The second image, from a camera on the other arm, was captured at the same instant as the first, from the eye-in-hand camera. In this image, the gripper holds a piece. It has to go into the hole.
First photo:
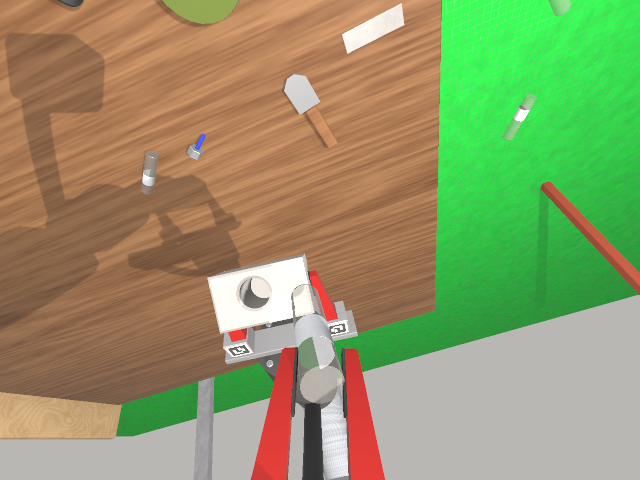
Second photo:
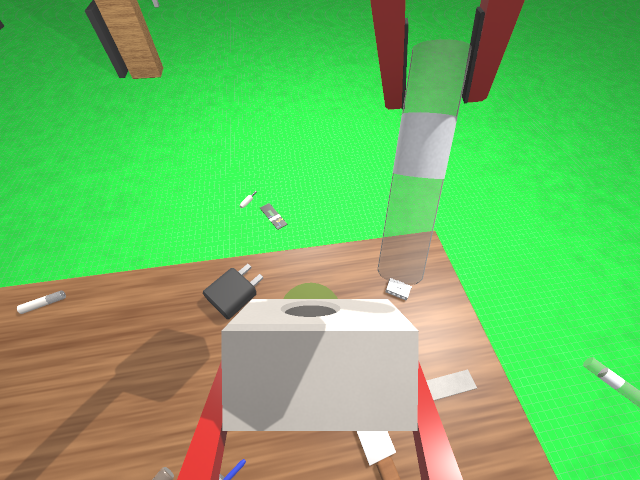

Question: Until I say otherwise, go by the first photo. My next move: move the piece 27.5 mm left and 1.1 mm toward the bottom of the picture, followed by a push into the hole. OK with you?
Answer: No. Tilt the piece's rear end 8° left and 14° toward the top of the picture, pivoting on its tip. Then make that move, and push it straight in.
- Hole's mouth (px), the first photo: (254, 293)
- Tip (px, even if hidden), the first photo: (304, 295)
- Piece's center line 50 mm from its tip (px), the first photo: (318, 362)
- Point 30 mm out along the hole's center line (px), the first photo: (238, 307)
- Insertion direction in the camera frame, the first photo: [0.00, -0.02, 1.00]
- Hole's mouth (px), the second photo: (310, 307)
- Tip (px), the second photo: (399, 275)
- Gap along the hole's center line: 11.1 mm
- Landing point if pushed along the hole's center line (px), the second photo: (398, 312)
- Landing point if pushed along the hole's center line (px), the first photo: (305, 291)
